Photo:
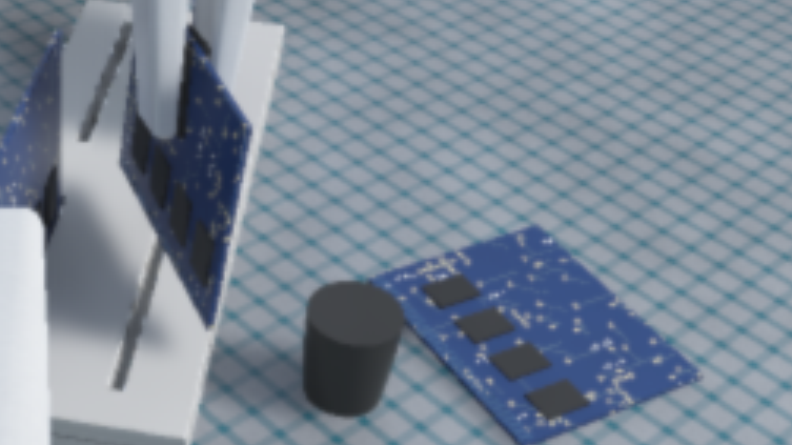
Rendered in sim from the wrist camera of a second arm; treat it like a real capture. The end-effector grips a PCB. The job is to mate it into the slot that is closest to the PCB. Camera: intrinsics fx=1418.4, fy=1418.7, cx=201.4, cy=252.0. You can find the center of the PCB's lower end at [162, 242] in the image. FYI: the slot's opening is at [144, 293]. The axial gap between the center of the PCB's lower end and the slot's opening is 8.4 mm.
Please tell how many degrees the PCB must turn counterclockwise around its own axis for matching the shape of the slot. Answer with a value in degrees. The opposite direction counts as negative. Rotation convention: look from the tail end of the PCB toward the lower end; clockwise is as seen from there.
-30

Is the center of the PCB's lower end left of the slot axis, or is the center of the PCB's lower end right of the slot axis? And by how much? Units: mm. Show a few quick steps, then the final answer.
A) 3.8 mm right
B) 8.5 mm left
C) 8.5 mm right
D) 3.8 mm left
Lower end at [162, 242], slot at [144, 293]
Gap along the axis ≈ 8.4 mm
Pushed straight in, it lands at [161, 269]
Its miss has a component of 15.8 px right
Scale that way ≈ 4.18 px/mm
Offset = 15.8 / 4.18 = 3.8 mm
Answer: A

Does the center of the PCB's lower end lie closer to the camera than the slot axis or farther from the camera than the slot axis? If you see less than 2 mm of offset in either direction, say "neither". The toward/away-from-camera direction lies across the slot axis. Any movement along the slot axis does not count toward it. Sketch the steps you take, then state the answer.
Lower end at [162, 242], slot at [144, 293]
Gap along the axis ≈ 8.4 mm
Pushed straight in, it lands at [161, 269]
Its miss has a component of 25.0 px farther from the camera
Scale that way ≈ 2.71 px/mm
Offset = 25.0 / 2.71 = 9.2 mm
Answer: farther

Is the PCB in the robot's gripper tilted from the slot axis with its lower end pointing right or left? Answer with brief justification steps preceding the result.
Lower end at [162, 242]
50 mm back along its center line: [191, 63]
If it were straight, that would be at [173, 62]
The difference has a component of 17.5 px right
At about 4.63 px/mm, that's 17.5 / 4.63 = 3.8 mm
Its tail end leans asin(3.8 / 50) = 4° that way, so its lower end points left
Answer: left
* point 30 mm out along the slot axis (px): [149, 192]
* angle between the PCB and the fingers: 6°
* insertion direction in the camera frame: [-0.06, 0.77, 0.63]
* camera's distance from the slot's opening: 33.6 cm
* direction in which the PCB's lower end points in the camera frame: [-0.14, 0.77, 0.62]
